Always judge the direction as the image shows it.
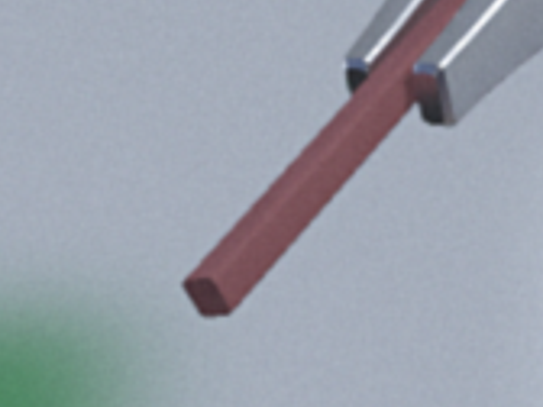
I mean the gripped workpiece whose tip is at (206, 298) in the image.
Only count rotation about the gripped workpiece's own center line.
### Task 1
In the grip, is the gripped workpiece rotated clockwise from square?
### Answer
no
